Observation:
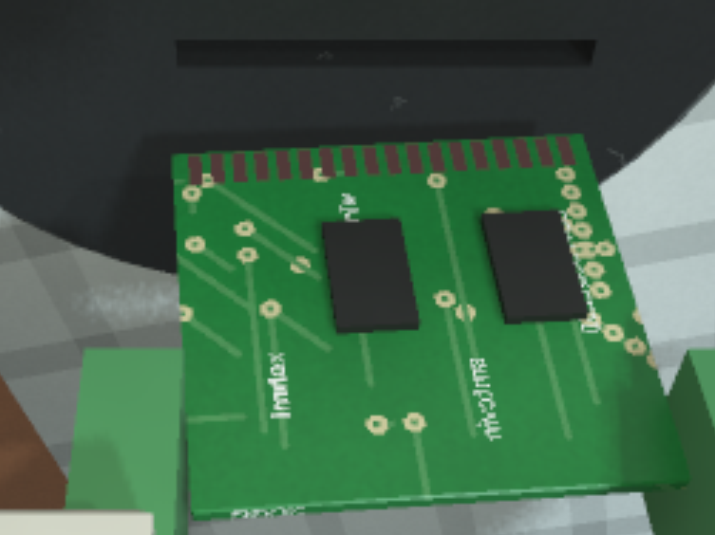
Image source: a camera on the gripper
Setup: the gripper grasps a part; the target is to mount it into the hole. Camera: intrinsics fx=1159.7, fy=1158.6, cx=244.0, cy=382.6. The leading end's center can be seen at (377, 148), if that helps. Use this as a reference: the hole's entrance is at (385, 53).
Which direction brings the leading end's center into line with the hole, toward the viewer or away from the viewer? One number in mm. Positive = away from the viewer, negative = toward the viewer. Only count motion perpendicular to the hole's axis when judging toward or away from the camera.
-5
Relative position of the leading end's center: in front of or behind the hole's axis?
behind
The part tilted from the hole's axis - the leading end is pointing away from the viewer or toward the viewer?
toward
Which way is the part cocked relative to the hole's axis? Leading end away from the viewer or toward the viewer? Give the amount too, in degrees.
toward, 9°
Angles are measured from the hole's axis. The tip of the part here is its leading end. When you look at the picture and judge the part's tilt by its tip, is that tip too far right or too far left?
The tip is too far left.
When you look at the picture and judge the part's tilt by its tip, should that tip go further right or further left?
The tip should go further right.
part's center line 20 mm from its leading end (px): (409, 323)
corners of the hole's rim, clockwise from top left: (175, 40), (597, 40), (590, 66), (176, 66)
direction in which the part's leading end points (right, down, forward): [-0.07, -0.84, 0.54]
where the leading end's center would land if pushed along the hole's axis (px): (371, 96)
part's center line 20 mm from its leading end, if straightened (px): (395, 301)
